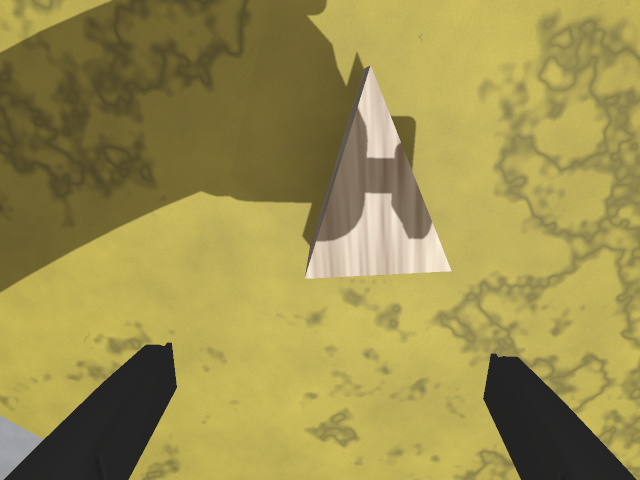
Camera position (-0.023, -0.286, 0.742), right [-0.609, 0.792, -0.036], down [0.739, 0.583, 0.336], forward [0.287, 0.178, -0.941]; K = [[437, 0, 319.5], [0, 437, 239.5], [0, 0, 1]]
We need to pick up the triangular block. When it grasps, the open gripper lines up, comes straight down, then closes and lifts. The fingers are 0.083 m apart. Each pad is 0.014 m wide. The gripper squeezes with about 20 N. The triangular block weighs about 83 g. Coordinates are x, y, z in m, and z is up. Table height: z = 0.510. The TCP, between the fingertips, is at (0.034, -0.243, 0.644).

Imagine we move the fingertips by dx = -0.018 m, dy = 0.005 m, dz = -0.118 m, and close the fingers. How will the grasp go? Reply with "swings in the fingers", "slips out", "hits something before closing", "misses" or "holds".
holds

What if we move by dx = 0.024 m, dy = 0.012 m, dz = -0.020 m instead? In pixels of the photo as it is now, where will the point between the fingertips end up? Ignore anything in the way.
(313, 400)

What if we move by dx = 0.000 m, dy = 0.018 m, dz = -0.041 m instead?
(369, 326)
